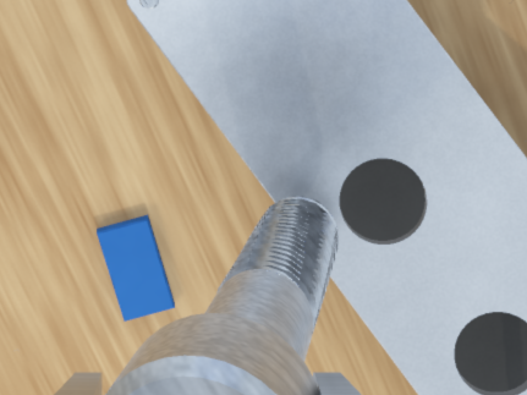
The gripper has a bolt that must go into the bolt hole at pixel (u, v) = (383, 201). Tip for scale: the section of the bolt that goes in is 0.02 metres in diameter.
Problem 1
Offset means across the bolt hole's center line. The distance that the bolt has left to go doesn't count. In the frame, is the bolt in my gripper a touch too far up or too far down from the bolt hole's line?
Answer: down
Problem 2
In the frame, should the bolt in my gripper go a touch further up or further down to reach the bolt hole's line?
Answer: up
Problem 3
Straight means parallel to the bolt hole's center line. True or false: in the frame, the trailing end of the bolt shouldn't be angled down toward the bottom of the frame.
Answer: True
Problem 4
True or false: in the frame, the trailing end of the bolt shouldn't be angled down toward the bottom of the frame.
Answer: True
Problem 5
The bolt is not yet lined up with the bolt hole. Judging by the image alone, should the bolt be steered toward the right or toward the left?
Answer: Toward the right
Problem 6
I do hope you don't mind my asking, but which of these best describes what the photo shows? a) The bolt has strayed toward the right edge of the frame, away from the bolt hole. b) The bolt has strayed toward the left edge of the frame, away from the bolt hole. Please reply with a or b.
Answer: b
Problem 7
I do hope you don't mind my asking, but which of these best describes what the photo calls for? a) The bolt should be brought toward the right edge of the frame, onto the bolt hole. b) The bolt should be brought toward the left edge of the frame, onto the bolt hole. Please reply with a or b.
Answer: a
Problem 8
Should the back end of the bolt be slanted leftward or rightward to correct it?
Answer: It should be slanted rightward.
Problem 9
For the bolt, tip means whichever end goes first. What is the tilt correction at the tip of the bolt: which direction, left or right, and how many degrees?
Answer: Left, 6.2°
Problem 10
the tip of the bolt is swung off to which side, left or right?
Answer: right
